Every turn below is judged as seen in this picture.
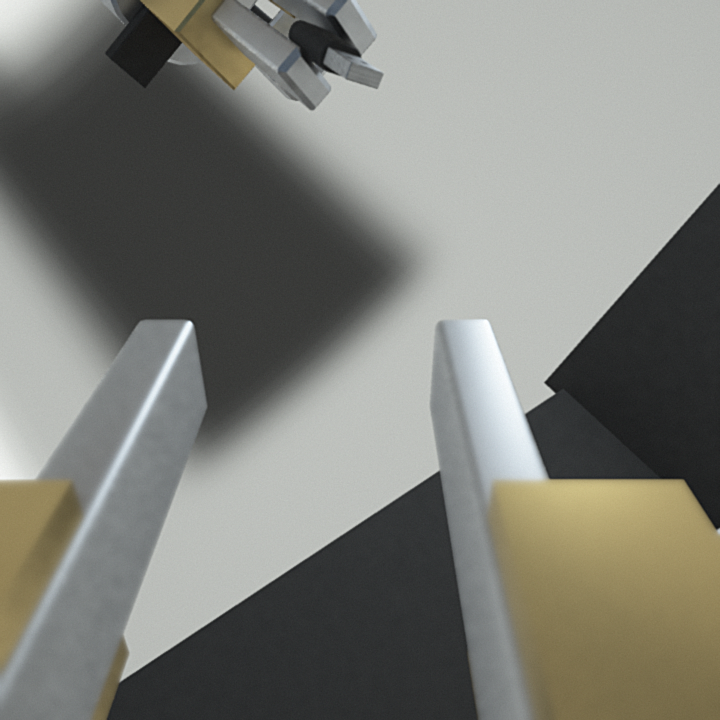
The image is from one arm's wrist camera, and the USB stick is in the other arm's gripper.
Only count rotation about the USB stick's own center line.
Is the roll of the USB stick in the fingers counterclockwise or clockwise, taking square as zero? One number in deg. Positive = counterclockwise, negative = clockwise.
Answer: 27
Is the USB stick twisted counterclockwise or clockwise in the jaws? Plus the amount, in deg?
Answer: counterclockwise, 27°
